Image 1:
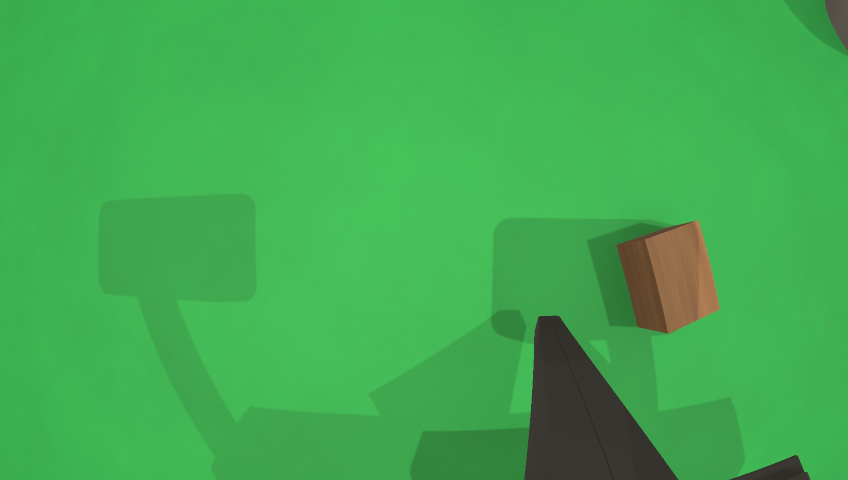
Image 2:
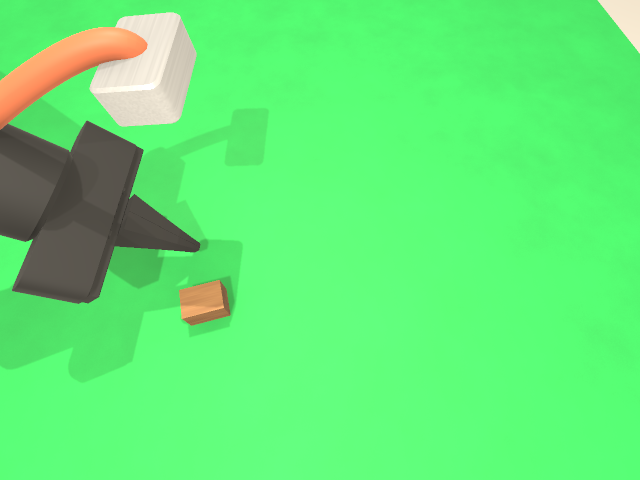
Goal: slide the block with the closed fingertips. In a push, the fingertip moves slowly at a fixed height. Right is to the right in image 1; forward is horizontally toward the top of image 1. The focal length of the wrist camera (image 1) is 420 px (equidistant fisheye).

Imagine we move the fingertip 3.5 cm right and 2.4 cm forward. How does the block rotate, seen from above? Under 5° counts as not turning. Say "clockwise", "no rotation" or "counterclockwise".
clockwise
